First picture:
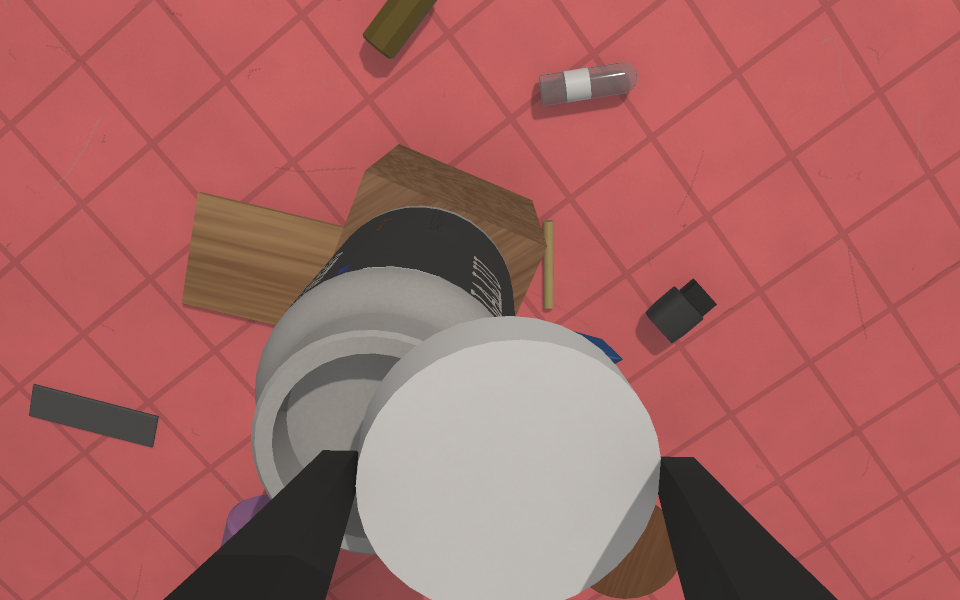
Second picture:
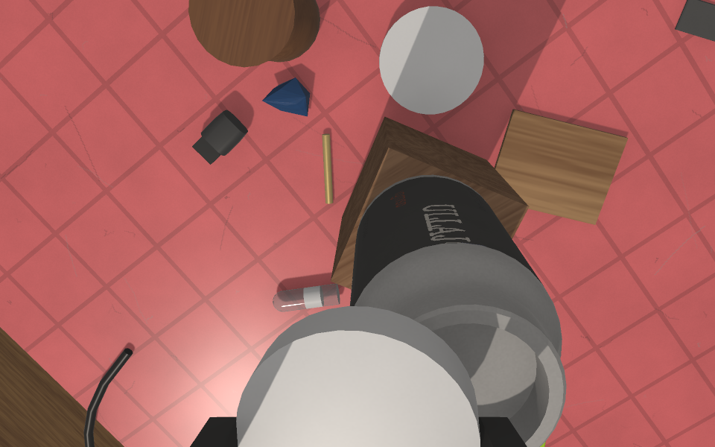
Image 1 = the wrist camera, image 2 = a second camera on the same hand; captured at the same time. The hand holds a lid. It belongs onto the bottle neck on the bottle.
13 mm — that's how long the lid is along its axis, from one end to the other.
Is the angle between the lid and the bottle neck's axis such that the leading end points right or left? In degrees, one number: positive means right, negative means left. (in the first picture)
-7

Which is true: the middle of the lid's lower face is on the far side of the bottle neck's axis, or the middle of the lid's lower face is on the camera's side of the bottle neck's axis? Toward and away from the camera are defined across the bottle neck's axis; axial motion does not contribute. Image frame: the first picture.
Camera's side

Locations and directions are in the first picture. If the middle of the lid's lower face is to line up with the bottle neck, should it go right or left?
Left
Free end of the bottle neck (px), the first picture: x=373, y=449
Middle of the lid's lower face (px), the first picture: x=501, y=450
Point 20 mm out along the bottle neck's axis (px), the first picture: x=357, y=500
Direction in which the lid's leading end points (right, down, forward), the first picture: [-0.10, -0.30, 0.95]
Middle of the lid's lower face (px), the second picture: x=362, y=410
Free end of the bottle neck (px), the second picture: x=466, y=397
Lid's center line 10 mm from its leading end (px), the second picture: x=356, y=434
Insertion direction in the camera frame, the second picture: [0.03, -0.30, 0.95]
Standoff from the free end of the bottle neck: 3.4 mm
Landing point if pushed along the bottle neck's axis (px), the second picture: x=362, y=402
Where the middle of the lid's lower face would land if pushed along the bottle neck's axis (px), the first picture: x=501, y=442

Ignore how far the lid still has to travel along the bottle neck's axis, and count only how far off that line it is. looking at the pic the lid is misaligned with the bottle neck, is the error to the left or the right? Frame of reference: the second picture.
to the left

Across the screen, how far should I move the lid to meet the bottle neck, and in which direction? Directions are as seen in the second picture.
25.6 mm to the right
